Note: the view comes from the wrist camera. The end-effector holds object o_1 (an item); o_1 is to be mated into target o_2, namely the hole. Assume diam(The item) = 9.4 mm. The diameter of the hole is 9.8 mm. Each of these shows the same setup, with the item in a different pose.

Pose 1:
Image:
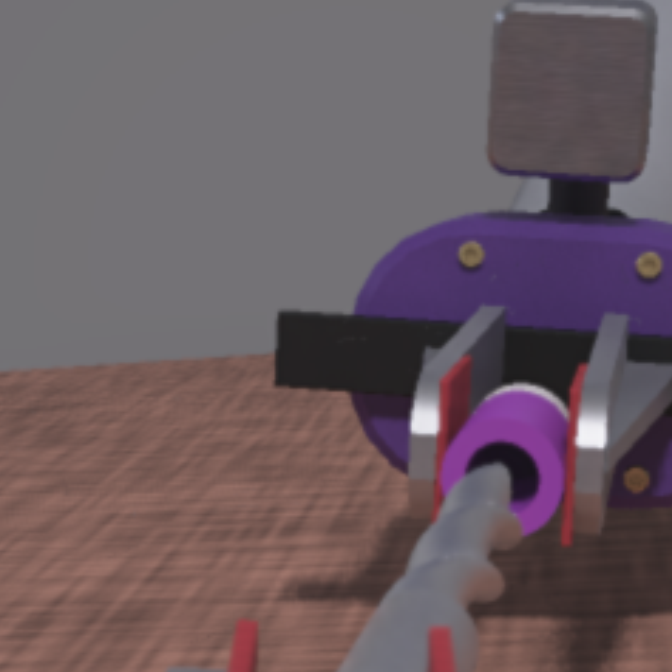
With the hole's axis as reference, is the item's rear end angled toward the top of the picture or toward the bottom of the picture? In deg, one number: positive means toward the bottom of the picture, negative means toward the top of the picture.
0.0
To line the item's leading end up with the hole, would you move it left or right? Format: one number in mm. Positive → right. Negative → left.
-1.1
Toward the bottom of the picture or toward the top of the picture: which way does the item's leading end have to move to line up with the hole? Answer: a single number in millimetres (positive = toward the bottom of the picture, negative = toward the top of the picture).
2.2
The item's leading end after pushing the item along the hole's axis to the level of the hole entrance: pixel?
(510, 461)
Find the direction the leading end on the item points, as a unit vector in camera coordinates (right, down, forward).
[0.17, -0.06, 0.98]

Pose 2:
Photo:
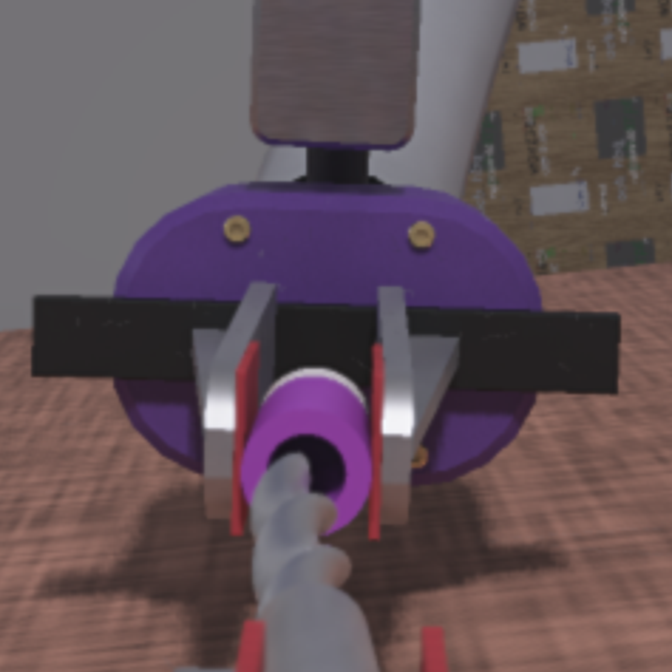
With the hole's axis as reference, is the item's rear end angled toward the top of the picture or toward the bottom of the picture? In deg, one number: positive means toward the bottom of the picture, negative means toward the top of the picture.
-0.7
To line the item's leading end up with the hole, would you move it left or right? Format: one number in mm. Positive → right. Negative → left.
1.5
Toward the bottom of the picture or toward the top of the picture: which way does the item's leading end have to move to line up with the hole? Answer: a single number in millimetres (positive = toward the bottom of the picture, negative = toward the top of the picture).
0.2
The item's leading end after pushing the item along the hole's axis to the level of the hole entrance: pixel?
(294, 471)
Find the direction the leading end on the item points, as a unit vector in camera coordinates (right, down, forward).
[-0.06, -0.07, 1.00]

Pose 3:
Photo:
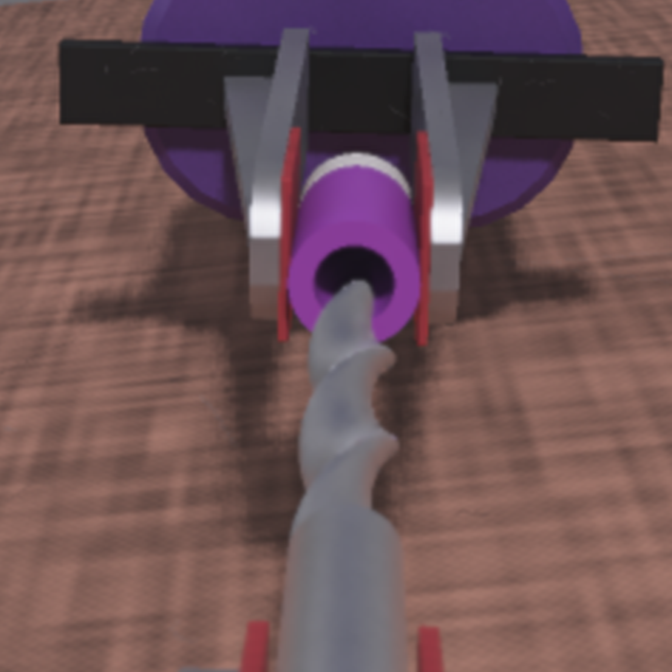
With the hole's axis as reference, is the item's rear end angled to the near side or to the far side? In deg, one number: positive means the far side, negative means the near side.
0.0
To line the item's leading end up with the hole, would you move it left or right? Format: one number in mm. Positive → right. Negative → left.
0.0
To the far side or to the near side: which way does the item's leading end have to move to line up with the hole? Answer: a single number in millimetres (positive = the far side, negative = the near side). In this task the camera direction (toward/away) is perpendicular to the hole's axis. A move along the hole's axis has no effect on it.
0.0
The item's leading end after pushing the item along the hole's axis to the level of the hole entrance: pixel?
(354, 284)
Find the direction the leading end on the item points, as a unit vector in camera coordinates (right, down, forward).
[0.01, -0.29, 0.96]

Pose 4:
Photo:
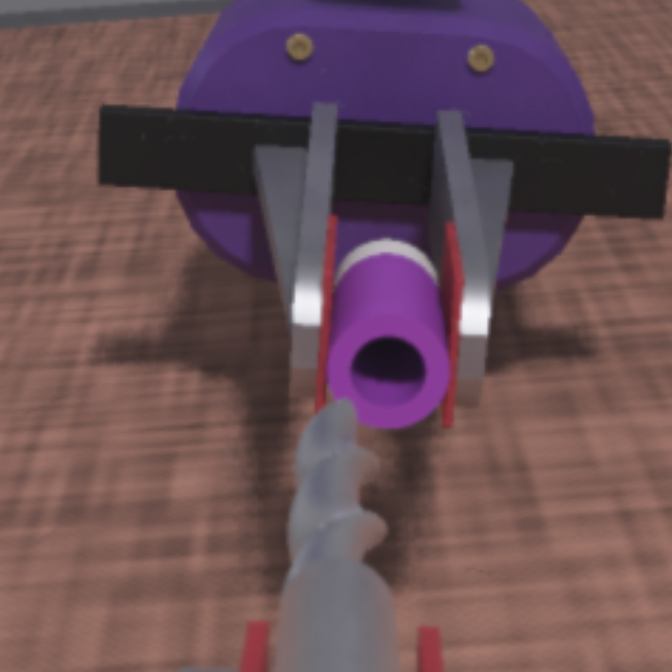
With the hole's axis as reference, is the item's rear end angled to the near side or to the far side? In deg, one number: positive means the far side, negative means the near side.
-8.7
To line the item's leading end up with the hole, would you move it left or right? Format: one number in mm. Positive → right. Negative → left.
6.1
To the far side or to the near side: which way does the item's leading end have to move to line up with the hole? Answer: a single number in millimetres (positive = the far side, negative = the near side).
1.9
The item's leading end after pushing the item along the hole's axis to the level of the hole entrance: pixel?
(341, 357)
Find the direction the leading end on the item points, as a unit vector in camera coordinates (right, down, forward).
[-0.01, -0.14, 0.99]

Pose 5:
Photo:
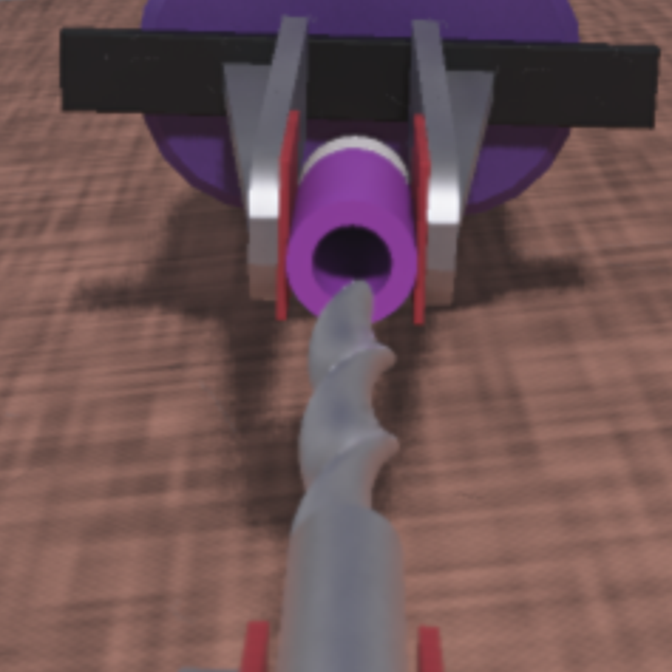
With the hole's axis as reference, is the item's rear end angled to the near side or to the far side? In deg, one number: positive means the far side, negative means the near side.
0.0
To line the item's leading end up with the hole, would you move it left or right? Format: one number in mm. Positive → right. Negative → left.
-0.4
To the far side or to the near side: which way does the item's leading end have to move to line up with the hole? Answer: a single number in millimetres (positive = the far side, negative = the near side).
-1.6
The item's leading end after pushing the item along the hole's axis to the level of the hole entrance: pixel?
(354, 276)
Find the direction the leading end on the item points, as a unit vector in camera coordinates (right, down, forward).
[0.01, -0.29, 0.96]

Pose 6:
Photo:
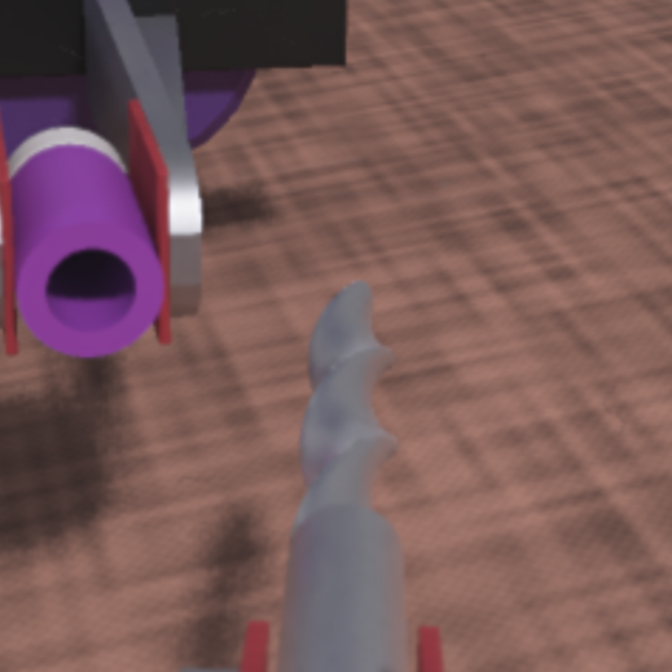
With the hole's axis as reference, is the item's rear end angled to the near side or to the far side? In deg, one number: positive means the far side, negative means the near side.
-9.5
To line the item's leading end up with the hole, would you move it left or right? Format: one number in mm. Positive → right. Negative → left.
-25.4
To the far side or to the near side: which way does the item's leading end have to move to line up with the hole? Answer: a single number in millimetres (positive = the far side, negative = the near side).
-15.2
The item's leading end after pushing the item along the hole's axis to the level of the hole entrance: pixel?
(351, 315)
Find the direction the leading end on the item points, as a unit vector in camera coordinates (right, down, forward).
[0.01, -0.29, 0.96]

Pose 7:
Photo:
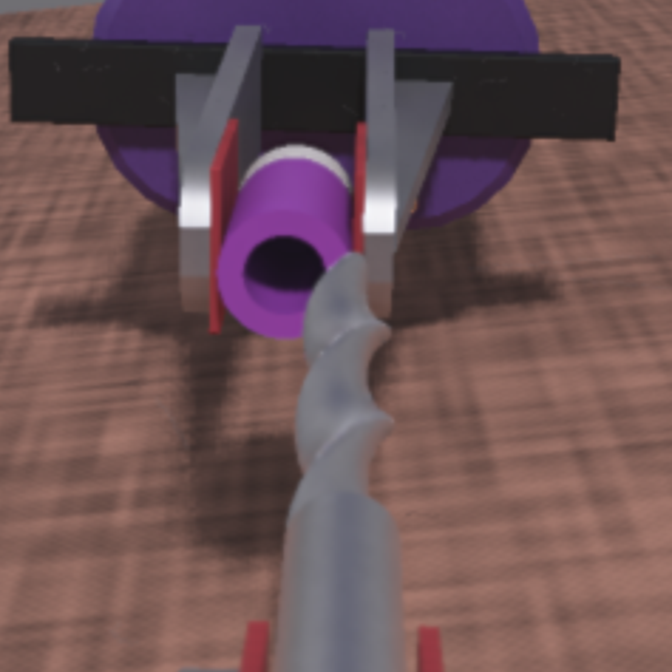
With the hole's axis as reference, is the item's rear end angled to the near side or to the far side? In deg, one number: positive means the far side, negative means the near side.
2.7
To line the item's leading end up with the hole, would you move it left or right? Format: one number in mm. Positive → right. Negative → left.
-7.4
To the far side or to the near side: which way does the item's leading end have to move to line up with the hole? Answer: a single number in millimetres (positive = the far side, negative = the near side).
1.9
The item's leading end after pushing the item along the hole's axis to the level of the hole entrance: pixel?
(348, 266)
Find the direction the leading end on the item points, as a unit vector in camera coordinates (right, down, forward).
[0.01, -0.33, 0.94]

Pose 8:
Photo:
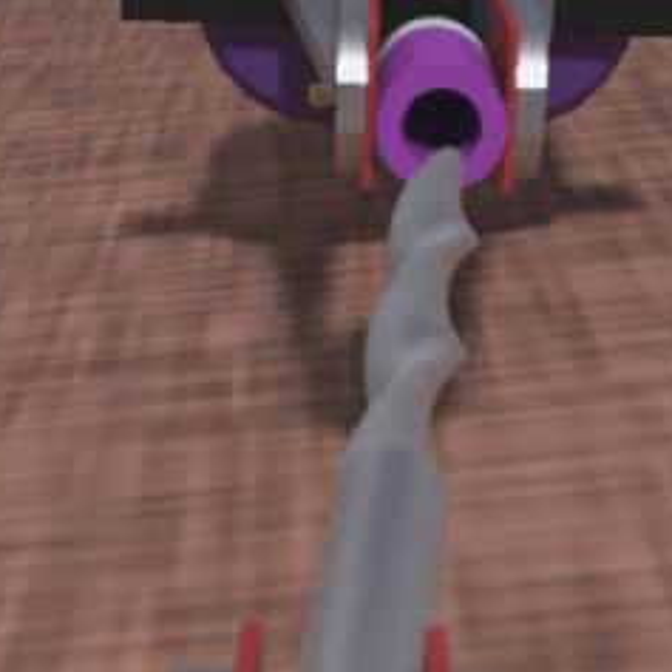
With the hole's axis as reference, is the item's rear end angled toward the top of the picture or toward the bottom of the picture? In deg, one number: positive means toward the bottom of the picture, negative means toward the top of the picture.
10.2
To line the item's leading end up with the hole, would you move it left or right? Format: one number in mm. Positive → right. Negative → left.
0.7
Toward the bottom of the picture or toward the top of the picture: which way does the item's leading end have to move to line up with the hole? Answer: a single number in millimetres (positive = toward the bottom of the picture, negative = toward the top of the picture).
-1.5
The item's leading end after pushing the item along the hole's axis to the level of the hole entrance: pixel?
(435, 139)
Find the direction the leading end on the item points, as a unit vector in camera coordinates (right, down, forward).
[0.11, -0.46, 0.88]
